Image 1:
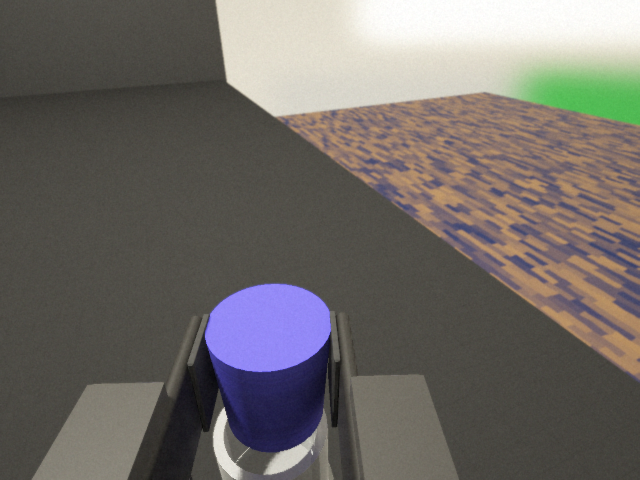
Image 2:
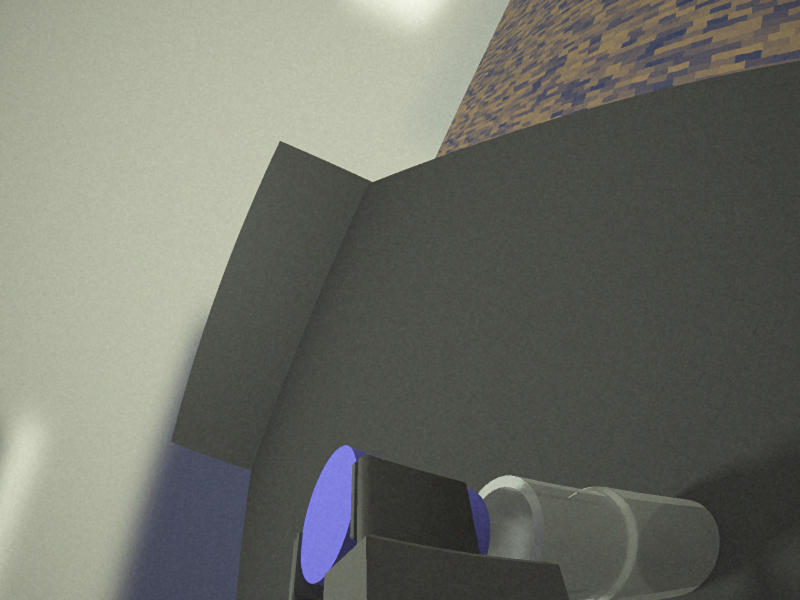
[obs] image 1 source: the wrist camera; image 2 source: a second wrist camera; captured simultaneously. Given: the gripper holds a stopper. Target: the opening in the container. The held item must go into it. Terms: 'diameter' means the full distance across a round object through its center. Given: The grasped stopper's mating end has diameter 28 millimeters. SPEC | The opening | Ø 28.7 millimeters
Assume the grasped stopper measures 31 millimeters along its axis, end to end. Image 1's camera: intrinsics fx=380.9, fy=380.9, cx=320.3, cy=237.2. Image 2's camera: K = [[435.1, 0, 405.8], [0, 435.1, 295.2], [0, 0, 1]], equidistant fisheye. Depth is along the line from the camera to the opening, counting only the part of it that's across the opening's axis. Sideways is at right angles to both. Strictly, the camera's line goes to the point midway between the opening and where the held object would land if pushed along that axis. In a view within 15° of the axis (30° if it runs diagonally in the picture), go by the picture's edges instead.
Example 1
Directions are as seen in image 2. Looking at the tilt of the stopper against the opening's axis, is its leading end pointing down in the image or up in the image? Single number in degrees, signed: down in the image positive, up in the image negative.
2
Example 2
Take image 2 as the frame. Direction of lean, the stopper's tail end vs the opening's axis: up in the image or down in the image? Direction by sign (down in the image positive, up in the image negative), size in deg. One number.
-2
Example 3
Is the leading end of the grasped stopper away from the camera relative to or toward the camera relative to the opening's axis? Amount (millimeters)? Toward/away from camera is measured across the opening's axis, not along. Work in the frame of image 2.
5.0 mm toward
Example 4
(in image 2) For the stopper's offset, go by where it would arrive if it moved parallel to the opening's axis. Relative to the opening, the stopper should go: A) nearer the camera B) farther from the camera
B
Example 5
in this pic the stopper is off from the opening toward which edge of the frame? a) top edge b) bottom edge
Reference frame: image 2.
b
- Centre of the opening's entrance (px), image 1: (270, 426)
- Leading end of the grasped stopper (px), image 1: (276, 405)
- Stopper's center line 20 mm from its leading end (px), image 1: (271, 354)
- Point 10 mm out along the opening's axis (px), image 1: (267, 405)
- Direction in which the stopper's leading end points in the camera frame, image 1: [-0.01, 0.87, 0.50]
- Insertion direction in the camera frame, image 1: [0.02, 0.86, 0.51]
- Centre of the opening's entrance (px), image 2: (496, 539)
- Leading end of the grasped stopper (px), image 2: (453, 542)
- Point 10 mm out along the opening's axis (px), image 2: (464, 535)
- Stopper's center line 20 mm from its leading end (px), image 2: (374, 526)
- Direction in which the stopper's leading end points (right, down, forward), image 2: [0.87, 0.40, 0.29]
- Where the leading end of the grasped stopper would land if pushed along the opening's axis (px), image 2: (507, 548)
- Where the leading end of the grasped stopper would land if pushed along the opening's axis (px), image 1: (280, 439)
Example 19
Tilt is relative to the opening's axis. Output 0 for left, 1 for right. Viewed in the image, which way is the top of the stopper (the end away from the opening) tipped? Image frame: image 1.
1
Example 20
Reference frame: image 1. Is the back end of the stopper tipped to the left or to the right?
right
